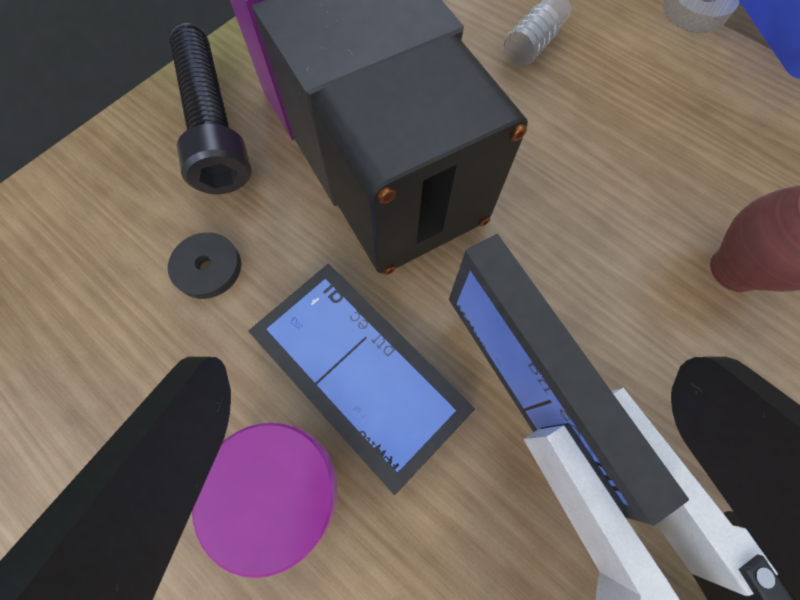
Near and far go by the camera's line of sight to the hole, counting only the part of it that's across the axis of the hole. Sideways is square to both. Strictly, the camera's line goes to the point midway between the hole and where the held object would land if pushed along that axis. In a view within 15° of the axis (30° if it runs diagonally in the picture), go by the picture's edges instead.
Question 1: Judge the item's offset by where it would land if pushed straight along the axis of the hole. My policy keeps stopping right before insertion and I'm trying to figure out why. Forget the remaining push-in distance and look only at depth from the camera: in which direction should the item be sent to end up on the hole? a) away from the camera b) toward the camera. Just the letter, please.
a
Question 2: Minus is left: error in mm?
-1.8 mm
